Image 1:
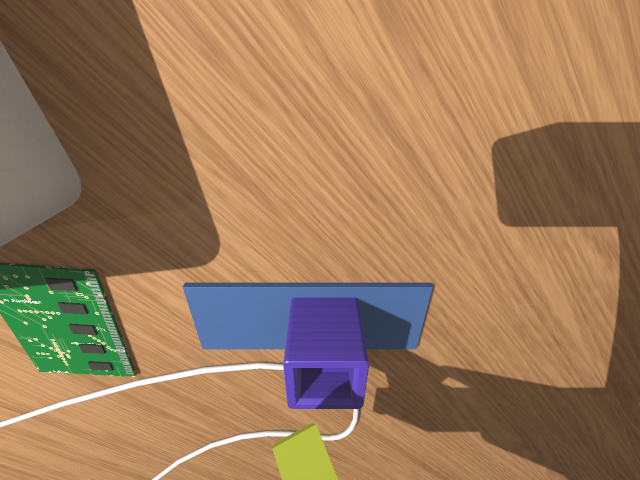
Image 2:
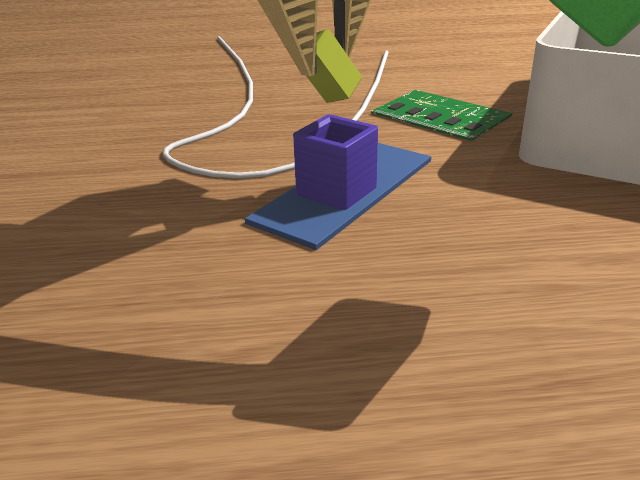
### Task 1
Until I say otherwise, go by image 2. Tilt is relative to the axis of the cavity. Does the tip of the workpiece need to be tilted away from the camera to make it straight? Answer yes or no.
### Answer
no
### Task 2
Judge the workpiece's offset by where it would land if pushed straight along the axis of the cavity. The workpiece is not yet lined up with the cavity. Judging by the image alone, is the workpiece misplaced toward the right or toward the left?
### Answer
Toward the right
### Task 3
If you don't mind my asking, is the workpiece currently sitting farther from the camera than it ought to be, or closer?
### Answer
farther
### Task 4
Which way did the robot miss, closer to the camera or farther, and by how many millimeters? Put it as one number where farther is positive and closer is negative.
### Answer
+10 mm
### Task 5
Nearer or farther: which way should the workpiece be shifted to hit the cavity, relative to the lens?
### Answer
Nearer
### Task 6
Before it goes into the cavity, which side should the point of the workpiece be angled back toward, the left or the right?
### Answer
It should be angled back toward the left.
